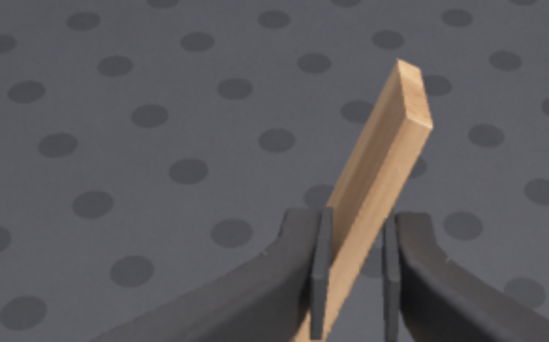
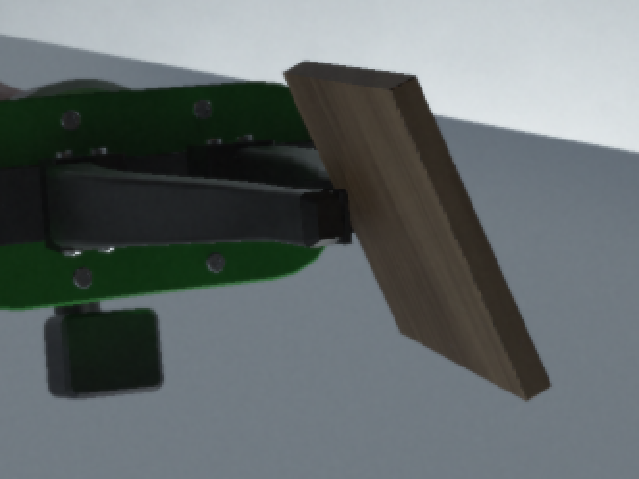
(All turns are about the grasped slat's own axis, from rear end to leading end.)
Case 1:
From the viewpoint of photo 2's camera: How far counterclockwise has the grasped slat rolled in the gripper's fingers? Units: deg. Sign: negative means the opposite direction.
23.0
